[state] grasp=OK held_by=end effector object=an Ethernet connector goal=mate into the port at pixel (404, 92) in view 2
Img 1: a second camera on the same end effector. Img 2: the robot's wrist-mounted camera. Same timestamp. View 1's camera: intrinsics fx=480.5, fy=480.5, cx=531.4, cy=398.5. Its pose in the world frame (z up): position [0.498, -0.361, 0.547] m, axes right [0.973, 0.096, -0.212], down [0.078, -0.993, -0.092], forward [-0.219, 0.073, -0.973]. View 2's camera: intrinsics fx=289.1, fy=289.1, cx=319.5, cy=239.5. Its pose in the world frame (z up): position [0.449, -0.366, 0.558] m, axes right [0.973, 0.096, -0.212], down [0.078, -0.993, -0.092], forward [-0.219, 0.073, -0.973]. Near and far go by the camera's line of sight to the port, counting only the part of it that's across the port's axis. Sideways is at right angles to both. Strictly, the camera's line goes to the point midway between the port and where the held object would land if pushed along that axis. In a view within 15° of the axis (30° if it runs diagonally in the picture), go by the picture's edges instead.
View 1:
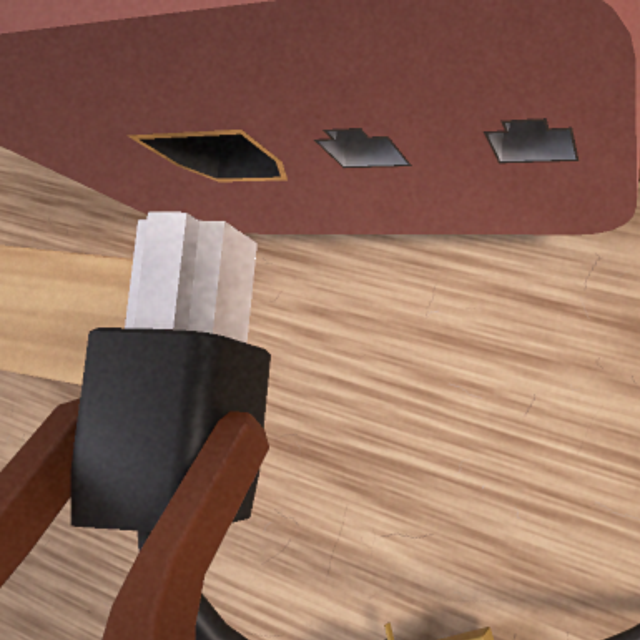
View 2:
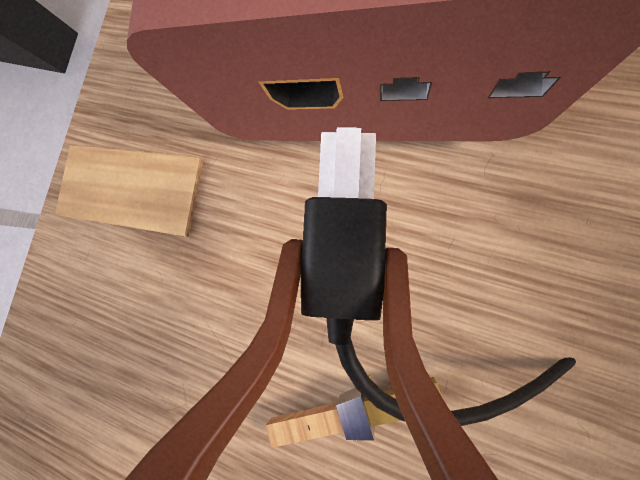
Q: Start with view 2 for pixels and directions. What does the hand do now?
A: Tilt the Ethernet connector's rear end 2.7 degrees left, pivoting on its tip. Twist it 9.0 degrees counterclockwise, as seen from its rear end. Shift the Ethernet connector 12.7 mm right and 15.5 mm away from the camera. Then slide it straight in.
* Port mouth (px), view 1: (364, 153)
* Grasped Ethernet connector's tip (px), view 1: (200, 230)
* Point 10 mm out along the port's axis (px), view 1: (356, 211)
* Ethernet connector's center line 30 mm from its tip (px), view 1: (175, 454)
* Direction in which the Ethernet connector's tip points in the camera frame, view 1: [0.05, -1.00, 0.08]
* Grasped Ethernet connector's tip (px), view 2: (348, 138)
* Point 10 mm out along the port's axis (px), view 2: (401, 127)
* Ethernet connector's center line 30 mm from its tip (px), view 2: (342, 273)
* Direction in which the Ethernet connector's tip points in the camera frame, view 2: [0.05, -1.00, 0.08]
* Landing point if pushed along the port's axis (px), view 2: (355, 52)
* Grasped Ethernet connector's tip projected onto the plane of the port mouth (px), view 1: (222, 86)
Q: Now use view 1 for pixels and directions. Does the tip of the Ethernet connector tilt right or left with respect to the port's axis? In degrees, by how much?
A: Left, 1.9 degrees
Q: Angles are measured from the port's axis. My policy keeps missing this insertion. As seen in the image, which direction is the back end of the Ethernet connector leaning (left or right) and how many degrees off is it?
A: Right, 1.9 degrees
